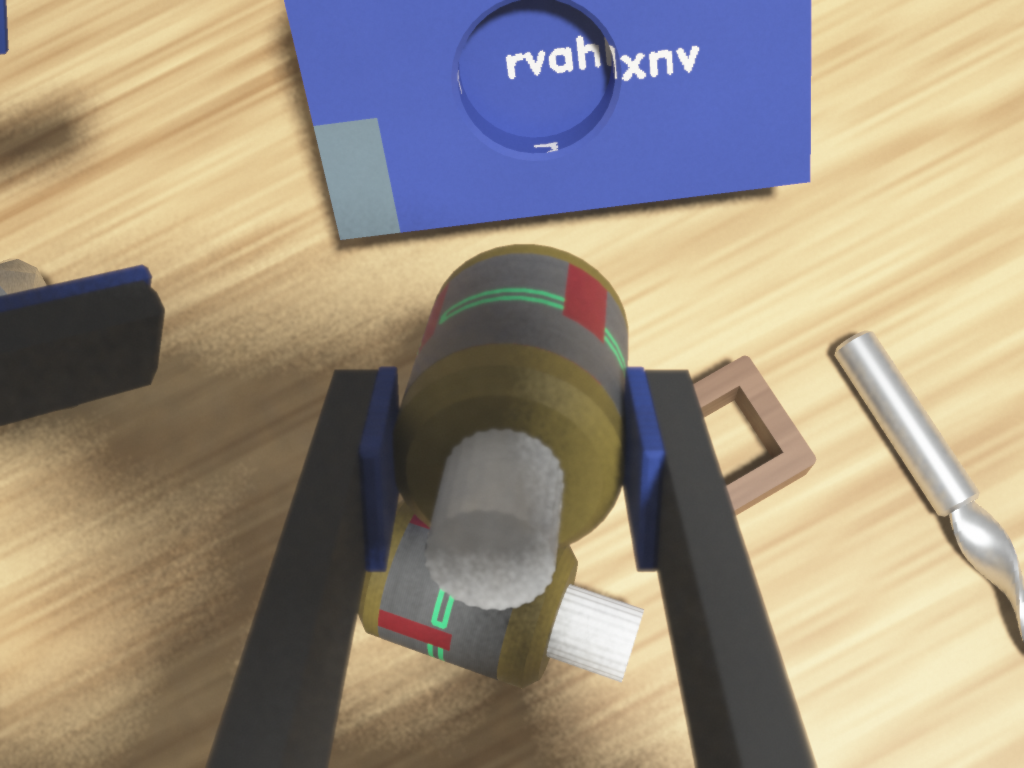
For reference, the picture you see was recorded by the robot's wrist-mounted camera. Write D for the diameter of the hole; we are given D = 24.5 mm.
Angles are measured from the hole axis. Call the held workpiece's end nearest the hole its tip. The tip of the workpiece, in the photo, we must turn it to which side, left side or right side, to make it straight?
left
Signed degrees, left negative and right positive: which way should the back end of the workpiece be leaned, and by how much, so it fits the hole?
+6°
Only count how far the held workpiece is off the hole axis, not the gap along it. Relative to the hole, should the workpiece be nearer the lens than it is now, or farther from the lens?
Nearer
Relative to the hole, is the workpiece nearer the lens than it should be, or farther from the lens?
Farther
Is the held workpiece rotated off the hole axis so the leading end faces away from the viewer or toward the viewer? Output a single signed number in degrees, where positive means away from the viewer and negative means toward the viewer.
0
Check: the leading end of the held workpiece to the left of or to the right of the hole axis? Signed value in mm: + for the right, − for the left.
-2.1
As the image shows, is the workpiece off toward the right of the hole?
No
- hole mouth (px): x=536, y=80
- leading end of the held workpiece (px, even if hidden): x=530, y=325
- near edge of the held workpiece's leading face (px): x=527, y=252
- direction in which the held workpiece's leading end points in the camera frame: [0.10, -0.54, 0.84]
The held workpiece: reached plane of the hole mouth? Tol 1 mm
no
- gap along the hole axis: 57.5 mm
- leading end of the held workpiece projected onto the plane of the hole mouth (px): x=525, y=144
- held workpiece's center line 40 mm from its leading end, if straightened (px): x=536, y=550
